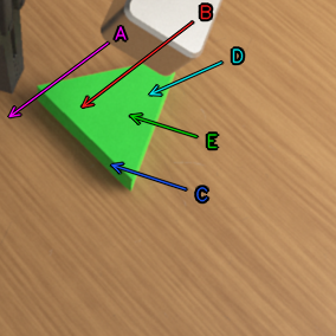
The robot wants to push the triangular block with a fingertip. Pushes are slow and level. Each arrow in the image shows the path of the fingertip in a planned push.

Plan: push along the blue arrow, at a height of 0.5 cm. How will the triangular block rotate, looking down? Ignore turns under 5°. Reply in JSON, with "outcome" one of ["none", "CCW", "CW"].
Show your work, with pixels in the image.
The push goes from (185, 189) to (112, 165).
In the image, it goes mostly left.
The center of mass is at (115, 112).
The push's line passes below the center of mass.
Pushing left, below the center of mass, turns it clockwise.
Answer: {"outcome": "CW"}
